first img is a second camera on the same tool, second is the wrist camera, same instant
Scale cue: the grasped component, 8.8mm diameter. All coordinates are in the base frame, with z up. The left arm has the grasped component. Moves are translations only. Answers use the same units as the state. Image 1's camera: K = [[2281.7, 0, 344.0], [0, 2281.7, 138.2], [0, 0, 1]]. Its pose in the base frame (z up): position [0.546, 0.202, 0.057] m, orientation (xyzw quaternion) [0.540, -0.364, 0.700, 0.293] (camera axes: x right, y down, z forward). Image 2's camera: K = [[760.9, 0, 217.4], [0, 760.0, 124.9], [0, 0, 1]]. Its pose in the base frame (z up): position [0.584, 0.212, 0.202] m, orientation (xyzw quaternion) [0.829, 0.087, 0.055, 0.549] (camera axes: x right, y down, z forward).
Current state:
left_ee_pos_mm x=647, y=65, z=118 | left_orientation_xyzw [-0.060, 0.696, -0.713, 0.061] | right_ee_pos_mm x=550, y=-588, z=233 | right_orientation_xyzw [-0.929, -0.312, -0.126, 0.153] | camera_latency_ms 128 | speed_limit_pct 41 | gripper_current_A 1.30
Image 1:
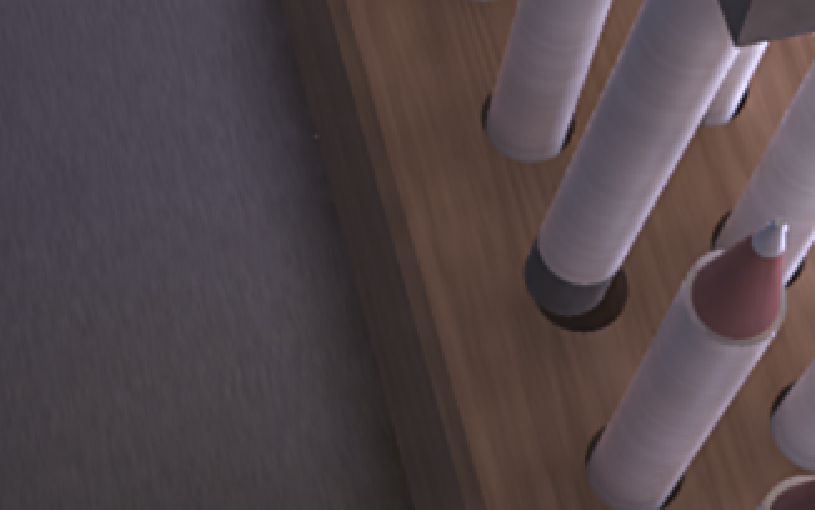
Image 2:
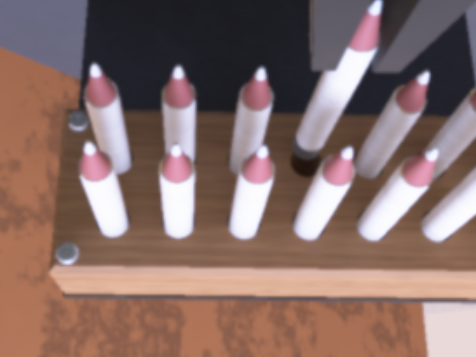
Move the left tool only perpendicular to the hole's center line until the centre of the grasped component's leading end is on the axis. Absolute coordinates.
x=648, y=65, z=121
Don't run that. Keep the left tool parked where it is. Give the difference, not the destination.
x=0, y=0, z=0
